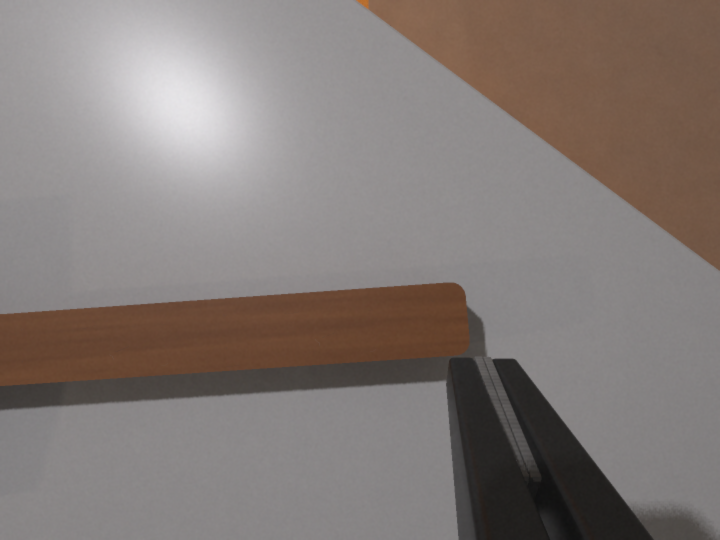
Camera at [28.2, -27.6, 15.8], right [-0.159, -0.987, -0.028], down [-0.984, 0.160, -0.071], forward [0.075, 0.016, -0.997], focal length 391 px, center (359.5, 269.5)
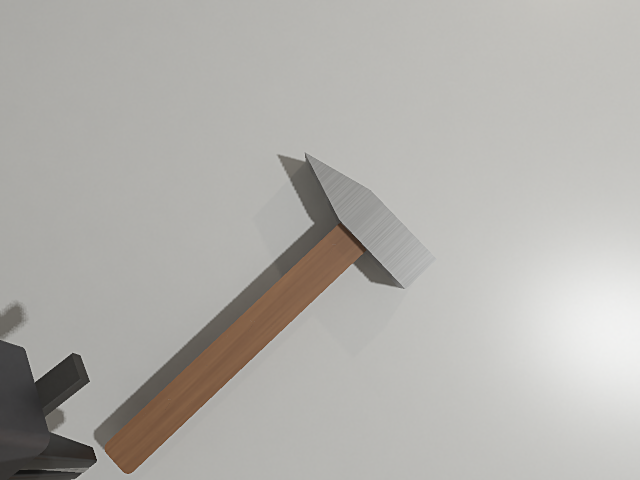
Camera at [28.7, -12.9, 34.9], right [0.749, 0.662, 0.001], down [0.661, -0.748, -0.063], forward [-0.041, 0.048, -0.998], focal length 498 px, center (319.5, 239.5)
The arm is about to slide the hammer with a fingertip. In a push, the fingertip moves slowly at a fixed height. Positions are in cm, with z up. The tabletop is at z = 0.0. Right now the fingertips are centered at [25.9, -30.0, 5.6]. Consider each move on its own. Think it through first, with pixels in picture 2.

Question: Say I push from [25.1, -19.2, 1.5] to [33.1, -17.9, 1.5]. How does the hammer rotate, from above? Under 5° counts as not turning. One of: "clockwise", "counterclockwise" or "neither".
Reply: Center of mass: [356, 240]
Path: [215, 306] to [319, 372]
Looking along the push, its line passes 8.8 cm right of the center of mass.
Pushing on the right turns it counterclockwise.
Answer: counterclockwise

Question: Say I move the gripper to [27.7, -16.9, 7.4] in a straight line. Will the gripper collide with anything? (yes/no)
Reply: Path of the gripper's tip: [84, 463] to [256, 313]
Height above the table: 5.6 cm to 7.4 cm
Nothing is in the way.
Answer: no

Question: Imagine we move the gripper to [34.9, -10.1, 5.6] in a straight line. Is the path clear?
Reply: Path of the gripper's tip: [84, 463] to [430, 305]
Height above the table: 5.6 cm to 5.6 cm
Nothing is in the way.
Answer: Yes.
